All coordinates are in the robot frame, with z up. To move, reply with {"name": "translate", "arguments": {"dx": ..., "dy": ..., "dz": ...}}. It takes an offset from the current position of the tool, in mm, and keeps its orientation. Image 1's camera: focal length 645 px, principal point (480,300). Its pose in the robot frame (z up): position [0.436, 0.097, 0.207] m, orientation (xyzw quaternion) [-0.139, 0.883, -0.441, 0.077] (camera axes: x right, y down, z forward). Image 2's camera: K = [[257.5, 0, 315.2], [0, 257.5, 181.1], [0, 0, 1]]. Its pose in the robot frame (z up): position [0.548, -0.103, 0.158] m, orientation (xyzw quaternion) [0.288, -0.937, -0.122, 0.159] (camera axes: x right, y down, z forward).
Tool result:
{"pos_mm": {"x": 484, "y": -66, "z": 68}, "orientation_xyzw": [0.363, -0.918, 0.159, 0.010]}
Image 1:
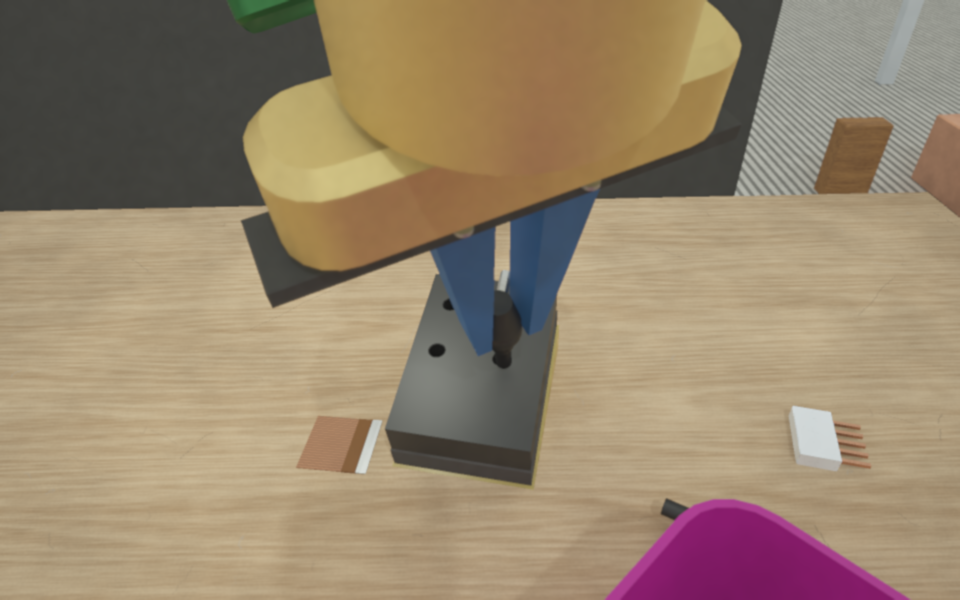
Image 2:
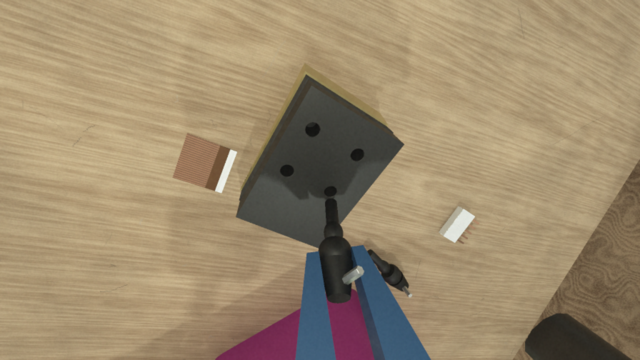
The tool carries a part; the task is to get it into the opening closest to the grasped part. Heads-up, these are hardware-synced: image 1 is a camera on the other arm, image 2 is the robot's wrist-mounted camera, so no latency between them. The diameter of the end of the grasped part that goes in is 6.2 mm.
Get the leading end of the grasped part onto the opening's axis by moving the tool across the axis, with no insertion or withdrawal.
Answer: {"name": "translate", "arguments": {"dx": 2, "dy": -3, "dz": 1}}
